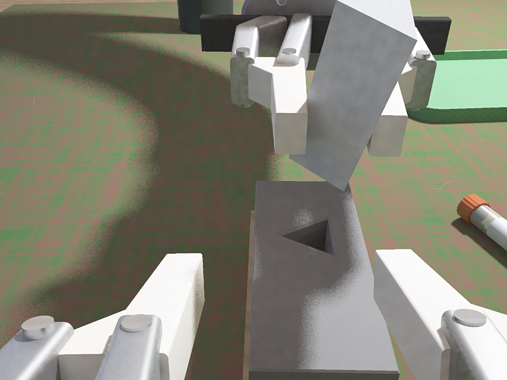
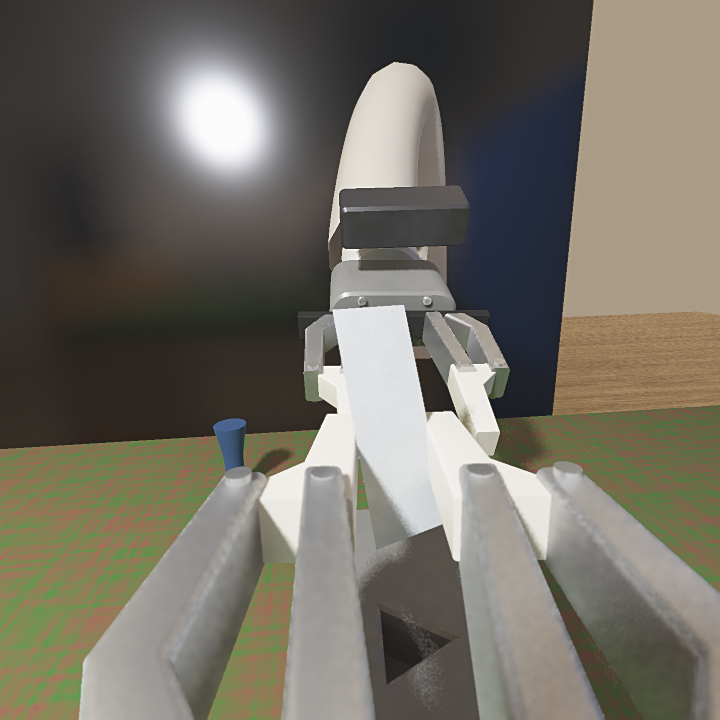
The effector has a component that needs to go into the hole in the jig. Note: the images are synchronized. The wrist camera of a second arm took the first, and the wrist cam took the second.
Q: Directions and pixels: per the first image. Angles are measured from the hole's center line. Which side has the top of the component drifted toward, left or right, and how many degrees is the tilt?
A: Right, 11°

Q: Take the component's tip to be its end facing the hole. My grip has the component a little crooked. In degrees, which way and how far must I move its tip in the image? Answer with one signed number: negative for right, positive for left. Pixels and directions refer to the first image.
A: -11°

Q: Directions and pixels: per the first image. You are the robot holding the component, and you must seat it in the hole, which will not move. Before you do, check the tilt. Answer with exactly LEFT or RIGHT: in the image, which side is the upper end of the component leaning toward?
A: RIGHT

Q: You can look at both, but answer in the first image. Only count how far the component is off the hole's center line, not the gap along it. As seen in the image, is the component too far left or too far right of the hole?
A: Too far right

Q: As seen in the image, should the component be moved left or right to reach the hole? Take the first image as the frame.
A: Left

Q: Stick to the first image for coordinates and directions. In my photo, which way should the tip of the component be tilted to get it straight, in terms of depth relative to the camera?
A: Toward the camera

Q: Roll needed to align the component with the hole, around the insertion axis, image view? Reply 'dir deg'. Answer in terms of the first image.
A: ccw 2

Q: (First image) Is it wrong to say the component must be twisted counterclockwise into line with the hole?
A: No

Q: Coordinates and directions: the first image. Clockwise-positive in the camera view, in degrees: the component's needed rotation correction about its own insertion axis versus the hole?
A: -2°

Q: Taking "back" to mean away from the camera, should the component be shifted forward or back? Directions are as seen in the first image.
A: back

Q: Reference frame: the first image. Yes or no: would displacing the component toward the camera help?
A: No
